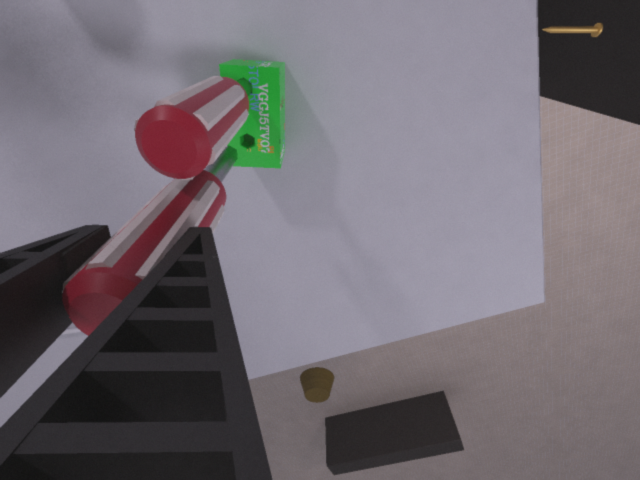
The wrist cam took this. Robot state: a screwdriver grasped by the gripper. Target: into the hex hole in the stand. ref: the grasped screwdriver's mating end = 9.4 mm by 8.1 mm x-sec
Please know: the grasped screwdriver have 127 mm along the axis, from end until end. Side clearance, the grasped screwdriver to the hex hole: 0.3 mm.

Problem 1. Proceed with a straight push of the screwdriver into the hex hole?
Not yet. Shift the screwdriver 4 mm to the right and 2 mm toward the bottom of the picture. Then push it straight in.
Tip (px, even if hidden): [230, 153]
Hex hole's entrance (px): [247, 141]
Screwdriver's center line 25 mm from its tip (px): [218, 168]
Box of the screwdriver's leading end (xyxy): [223, 146, 236, 160]
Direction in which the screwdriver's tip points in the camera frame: [-0.02, -0.51, 0.86]
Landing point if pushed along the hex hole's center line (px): [240, 138]
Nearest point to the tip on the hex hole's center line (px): [238, 156]
